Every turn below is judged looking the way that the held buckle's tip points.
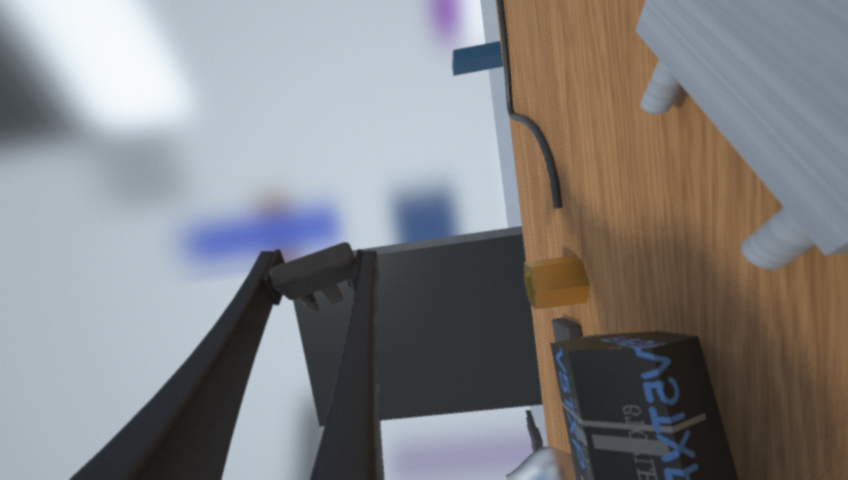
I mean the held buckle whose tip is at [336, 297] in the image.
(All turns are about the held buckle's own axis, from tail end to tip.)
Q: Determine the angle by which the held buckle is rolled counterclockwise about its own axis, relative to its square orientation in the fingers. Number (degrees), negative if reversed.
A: +22

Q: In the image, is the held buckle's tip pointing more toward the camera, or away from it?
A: away

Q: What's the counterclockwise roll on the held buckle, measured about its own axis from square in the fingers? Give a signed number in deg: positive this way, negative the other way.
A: +22
